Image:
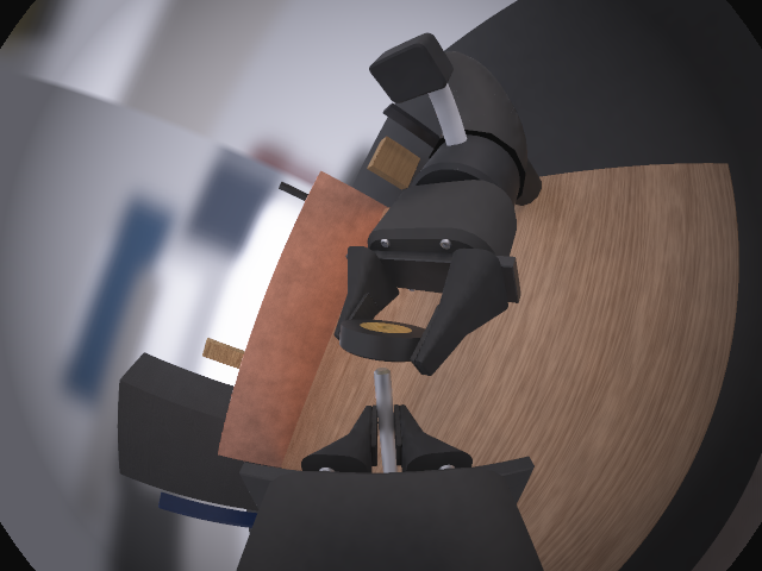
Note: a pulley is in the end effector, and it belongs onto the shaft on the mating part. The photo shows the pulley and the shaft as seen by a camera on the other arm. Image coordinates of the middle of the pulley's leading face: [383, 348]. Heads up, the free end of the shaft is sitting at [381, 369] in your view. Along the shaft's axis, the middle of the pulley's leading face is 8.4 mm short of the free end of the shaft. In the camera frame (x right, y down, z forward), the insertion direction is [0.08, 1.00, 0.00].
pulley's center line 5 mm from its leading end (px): [384, 337]
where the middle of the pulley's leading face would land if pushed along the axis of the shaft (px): [384, 367]
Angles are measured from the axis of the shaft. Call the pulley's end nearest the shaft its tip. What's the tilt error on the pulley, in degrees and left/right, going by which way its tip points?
11° left
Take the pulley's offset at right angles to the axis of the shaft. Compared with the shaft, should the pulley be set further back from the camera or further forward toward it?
Further forward
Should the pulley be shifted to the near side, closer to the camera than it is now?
Yes
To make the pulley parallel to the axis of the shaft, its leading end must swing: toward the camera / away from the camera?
toward
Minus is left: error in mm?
1 mm
